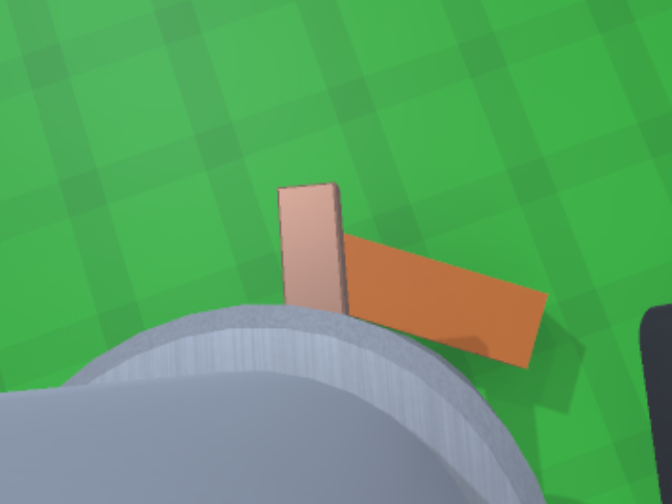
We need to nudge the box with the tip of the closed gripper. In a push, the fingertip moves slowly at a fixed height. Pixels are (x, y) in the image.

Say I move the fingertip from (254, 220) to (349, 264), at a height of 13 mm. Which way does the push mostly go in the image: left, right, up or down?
right

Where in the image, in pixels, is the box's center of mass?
(432, 303)

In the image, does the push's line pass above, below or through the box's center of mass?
Through it

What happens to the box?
It slides along with almost no turn.
